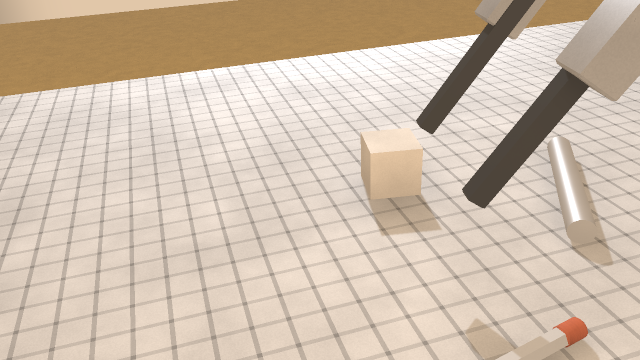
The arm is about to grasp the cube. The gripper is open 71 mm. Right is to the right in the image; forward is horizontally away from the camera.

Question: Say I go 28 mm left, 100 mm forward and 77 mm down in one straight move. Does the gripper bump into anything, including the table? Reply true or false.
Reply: true
